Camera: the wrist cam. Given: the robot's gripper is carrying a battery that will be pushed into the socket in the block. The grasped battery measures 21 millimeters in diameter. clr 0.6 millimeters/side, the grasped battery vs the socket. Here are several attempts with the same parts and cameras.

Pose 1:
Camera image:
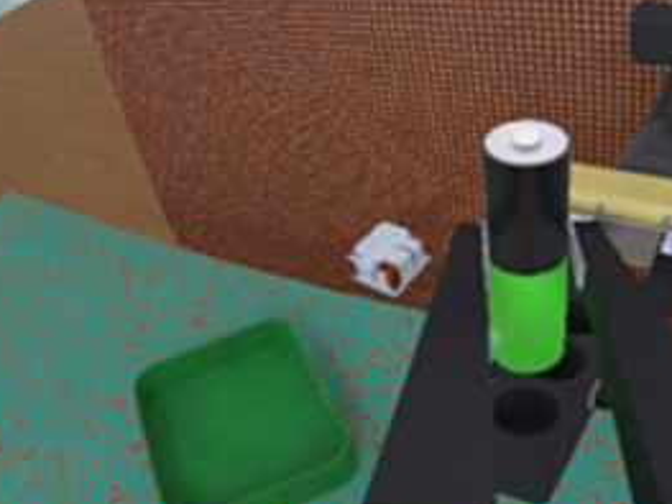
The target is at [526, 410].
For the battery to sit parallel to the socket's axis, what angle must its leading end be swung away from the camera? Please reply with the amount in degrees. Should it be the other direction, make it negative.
-6.4
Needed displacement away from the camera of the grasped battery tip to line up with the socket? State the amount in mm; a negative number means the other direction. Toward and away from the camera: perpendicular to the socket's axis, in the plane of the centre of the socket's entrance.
0.2
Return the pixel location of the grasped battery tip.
[527, 346]
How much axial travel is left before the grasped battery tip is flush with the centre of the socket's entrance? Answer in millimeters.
28.0 mm

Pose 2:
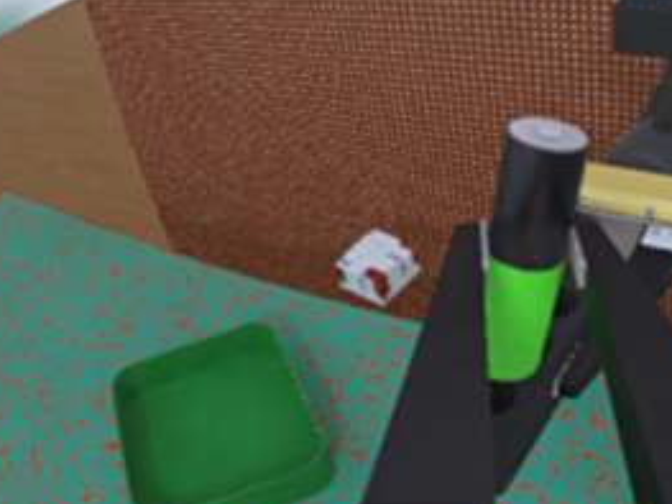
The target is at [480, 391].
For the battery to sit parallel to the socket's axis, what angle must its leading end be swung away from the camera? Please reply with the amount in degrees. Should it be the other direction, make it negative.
-1.6
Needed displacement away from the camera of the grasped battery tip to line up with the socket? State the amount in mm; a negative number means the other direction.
-1.7
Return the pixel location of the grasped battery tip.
[502, 356]
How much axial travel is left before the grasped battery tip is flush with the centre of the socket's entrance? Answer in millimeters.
12.5 mm

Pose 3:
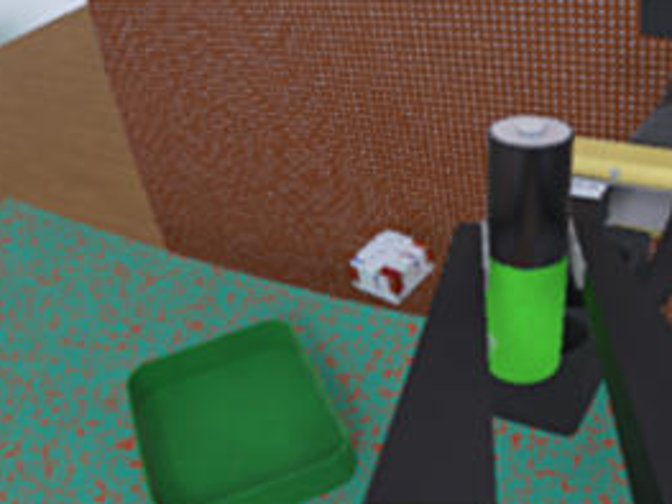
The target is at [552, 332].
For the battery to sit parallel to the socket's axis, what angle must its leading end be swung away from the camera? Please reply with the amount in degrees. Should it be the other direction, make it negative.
-2.0
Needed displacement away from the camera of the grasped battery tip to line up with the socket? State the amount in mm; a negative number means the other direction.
16.0
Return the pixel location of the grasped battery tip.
[522, 359]
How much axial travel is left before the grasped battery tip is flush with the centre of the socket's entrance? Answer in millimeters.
1.3 mm

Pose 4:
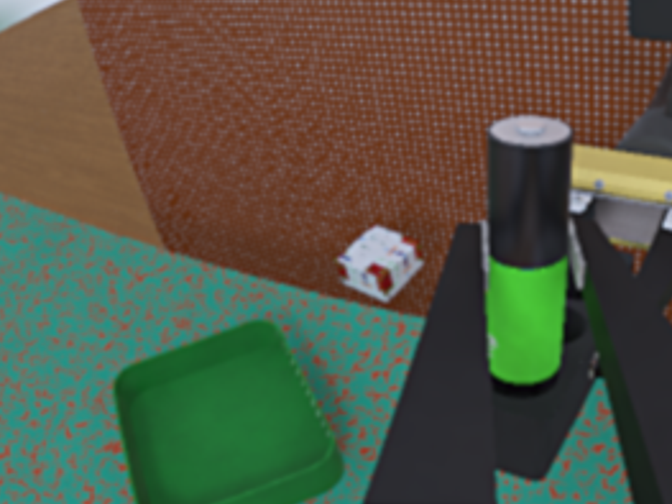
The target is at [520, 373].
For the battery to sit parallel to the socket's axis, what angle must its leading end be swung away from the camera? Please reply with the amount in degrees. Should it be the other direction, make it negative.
0.1
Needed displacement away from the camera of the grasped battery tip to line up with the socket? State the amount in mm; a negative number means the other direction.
-0.2
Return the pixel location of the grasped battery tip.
[522, 359]
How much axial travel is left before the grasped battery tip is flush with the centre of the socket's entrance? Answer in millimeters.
5.0 mm

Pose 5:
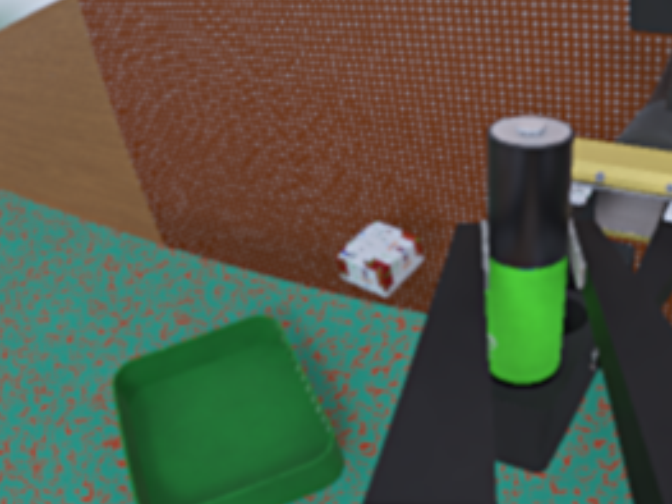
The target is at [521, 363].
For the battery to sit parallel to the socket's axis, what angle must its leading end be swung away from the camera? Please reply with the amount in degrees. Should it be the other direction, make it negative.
0.0
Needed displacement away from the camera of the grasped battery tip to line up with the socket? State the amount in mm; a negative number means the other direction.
0.0
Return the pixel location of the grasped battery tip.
[522, 359]
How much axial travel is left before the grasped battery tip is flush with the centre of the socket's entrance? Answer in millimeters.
1.6 mm

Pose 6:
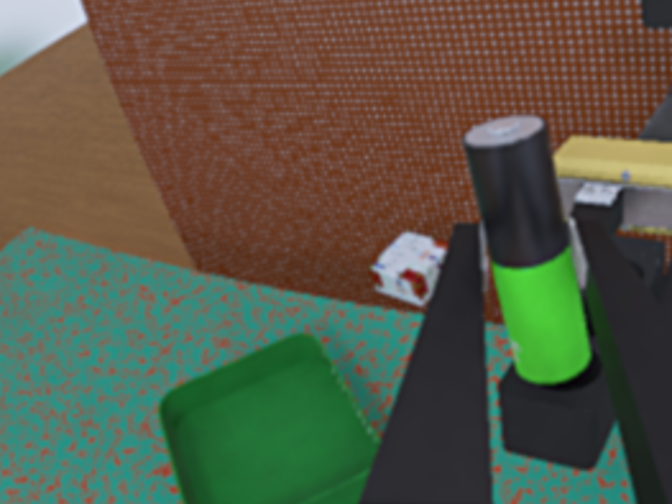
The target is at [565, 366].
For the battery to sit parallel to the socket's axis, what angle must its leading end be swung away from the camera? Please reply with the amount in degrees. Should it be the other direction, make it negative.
2.2
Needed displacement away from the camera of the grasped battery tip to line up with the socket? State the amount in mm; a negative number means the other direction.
6.5
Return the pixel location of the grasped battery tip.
[552, 359]
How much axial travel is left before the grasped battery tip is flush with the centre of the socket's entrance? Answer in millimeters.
8.3 mm
